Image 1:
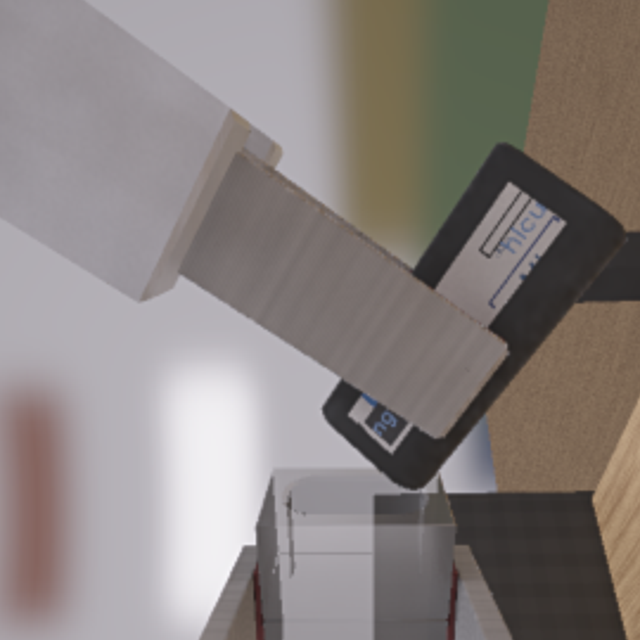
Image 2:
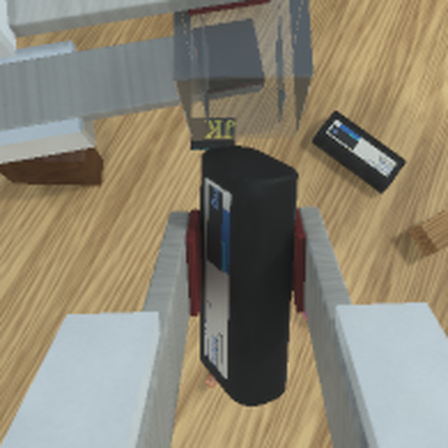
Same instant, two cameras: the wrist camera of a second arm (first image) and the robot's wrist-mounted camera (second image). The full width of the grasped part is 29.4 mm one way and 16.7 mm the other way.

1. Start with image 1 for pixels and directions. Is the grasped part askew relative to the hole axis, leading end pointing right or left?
Left

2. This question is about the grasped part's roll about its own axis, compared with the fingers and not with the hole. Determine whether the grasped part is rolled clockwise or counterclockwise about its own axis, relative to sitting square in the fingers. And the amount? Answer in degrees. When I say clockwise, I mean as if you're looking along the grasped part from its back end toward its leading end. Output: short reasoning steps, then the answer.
Across its leading end, its midline runs from (330, 409) to (417, 488)
Square in the fingers, that would run from (320, 416) to (422, 478)
So it's rolled about 30° clockwise
Answer: Clockwise, 30°

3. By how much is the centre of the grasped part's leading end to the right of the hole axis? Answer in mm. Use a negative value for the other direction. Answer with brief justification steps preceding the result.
Leading end at (372, 448), hole at (355, 493)
Gap along the axis ≈ 11.2 mm
Pushed straight in, it lands at (372, 492)
Its miss has a component of 16.8 px right
Scale that way ≈ 4.27 px/mm
Offset = 16.8 / 4.27 = 3.9 mm
Answer: +3.9

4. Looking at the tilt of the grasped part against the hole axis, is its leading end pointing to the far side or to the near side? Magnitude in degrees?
Far side, 3°

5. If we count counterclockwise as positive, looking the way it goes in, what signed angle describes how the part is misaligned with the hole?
-31°

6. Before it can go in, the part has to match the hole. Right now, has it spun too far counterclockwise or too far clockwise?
clockwise
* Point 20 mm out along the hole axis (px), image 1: (355, 411)
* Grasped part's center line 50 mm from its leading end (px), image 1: (519, 248)
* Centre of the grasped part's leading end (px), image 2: (247, 161)
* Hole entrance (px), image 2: (244, 113)
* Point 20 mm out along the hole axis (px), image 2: (246, 192)
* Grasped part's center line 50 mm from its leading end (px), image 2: (242, 335)
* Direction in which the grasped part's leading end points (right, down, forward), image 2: [0.03, -0.95, -0.30]
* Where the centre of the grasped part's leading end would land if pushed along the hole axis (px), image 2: (246, 118)
